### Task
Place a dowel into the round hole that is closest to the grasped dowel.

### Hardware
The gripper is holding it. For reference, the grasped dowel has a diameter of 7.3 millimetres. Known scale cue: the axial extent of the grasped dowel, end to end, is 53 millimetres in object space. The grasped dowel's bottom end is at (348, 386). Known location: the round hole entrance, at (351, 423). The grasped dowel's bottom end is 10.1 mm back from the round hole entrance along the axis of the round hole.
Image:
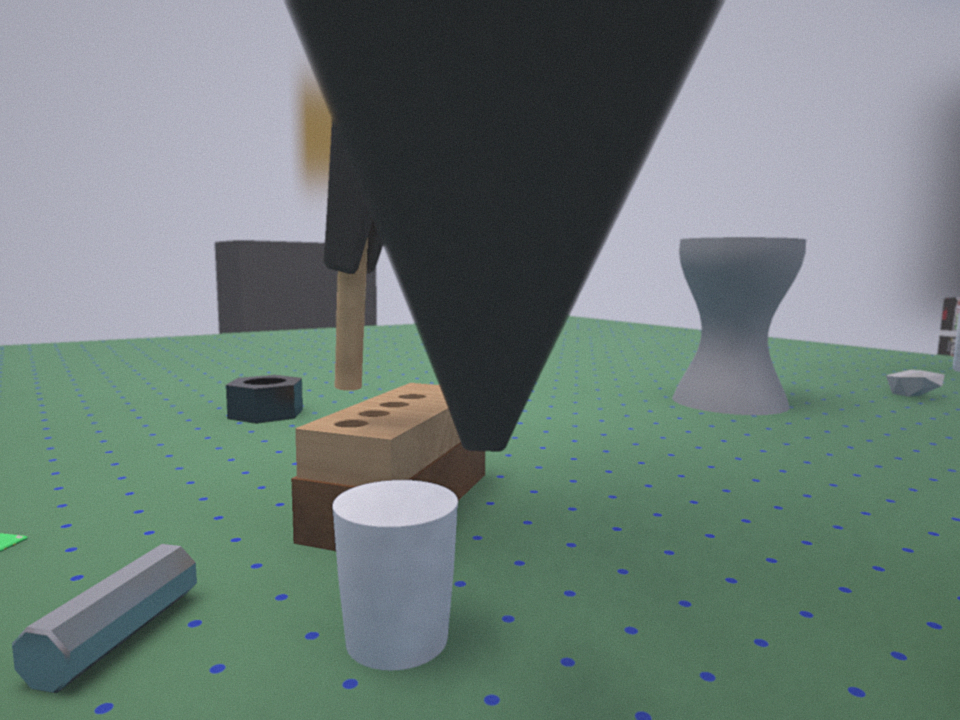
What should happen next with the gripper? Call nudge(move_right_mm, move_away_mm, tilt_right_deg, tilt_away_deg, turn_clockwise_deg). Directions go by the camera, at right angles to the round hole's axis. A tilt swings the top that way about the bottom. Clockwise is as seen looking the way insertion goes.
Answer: nudge(0.7, -0.7, -3, 6, 0)

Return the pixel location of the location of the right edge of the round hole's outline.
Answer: (368, 422)

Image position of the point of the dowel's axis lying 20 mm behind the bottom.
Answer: (350, 314)

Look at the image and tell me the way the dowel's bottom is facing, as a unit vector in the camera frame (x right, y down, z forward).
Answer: [-0.08, 0.97, 0.24]

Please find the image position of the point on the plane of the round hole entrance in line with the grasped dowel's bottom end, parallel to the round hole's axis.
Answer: (348, 422)
